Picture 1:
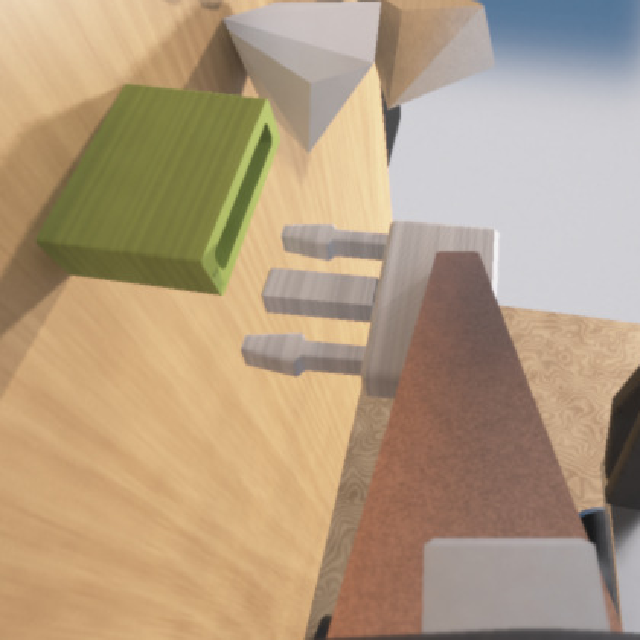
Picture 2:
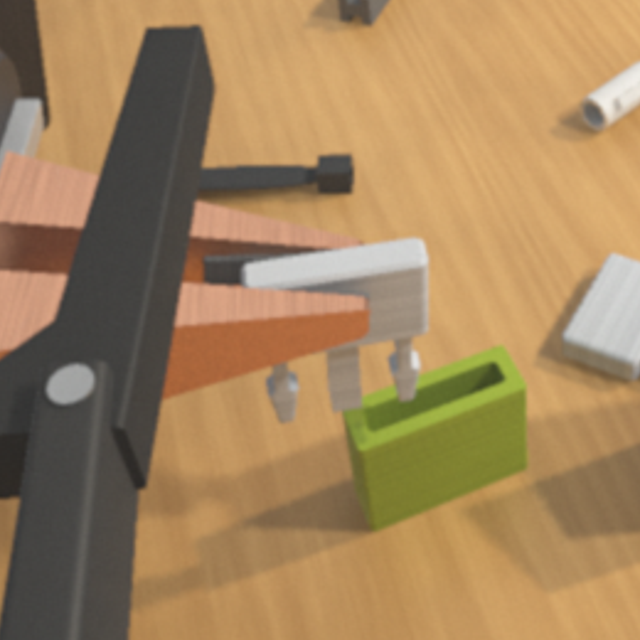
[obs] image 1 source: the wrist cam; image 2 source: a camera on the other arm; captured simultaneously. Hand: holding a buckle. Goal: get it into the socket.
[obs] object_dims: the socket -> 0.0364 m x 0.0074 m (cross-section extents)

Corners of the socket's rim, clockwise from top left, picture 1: (266, 120), (273, 140), (223, 272), (213, 255)
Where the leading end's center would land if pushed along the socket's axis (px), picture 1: (213, 282)
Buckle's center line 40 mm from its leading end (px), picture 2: (336, 281)
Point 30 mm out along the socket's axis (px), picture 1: (379, 208)
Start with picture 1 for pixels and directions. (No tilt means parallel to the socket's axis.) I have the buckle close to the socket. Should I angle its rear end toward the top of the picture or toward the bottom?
Bottom
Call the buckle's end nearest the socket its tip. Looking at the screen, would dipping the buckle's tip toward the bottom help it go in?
No
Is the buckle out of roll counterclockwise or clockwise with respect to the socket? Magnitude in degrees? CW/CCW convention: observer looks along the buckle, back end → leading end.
Clockwise, 10 degrees
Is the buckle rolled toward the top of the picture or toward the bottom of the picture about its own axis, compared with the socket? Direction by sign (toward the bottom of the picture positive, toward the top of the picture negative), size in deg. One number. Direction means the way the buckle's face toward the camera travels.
-10
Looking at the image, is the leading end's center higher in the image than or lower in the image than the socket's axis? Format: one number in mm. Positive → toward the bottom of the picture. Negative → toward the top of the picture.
19.7
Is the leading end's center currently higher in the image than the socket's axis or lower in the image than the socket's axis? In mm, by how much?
Lower, 19.7 mm
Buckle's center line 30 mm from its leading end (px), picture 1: (414, 303)
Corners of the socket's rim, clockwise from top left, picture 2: (359, 410), (495, 359), (507, 380), (369, 433)
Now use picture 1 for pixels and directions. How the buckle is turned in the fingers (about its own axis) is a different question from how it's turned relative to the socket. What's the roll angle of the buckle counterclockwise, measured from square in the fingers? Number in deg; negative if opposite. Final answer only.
5
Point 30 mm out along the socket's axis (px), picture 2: (427, 313)
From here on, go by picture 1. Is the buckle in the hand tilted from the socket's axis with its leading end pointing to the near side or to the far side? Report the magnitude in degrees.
Near side, 2 degrees
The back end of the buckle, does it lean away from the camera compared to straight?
Yes
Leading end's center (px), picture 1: (266, 289)
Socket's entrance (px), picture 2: (434, 395)
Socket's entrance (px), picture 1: (246, 192)
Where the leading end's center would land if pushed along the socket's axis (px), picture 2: (350, 430)
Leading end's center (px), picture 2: (345, 401)
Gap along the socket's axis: 11.2 mm
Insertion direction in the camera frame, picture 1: [-0.99, -0.12, 0.08]
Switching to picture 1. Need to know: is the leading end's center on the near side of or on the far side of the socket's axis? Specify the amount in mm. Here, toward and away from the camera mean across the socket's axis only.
Near side, 9.9 mm
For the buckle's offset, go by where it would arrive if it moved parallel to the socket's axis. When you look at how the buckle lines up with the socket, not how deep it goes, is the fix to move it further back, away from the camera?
Yes
